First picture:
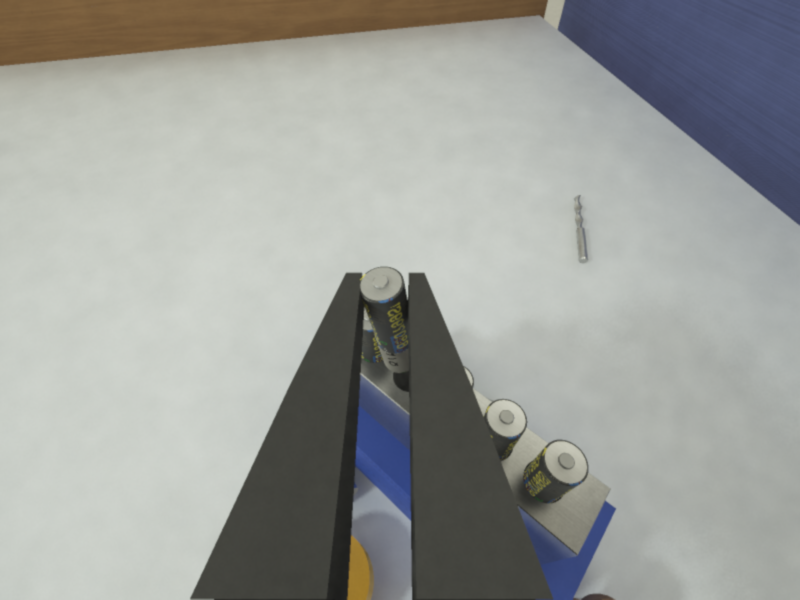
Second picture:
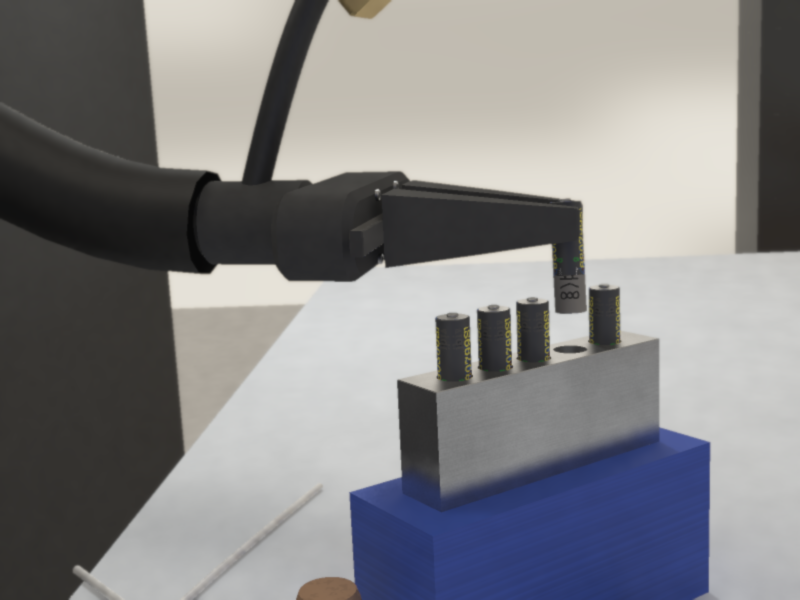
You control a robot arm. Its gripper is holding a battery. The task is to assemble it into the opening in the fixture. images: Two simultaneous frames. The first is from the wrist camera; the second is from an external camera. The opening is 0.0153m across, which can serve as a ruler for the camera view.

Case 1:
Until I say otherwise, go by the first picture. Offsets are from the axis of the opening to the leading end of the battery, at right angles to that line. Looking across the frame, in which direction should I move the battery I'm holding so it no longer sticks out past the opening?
To the right.
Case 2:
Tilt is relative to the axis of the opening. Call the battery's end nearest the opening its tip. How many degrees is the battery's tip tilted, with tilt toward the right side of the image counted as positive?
6°
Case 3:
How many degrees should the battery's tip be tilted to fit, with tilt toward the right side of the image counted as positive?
-6°
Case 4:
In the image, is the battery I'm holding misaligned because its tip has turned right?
Yes
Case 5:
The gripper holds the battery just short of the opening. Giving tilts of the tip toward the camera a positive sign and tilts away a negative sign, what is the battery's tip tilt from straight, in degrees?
-2°
